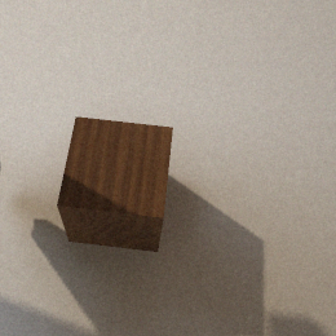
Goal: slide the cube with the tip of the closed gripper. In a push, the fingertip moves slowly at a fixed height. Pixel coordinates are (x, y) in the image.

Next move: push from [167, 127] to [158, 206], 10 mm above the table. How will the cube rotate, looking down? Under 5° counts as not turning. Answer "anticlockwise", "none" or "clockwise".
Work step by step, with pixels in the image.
In the image, it goes mostly down.
The center of mass is at [118, 187]. Projected to the push's height, it's at [118, 196].
The push's line passes right of the center of mass.
Pushing down, right of the center of mass, turns it clockwise.
Answer: clockwise
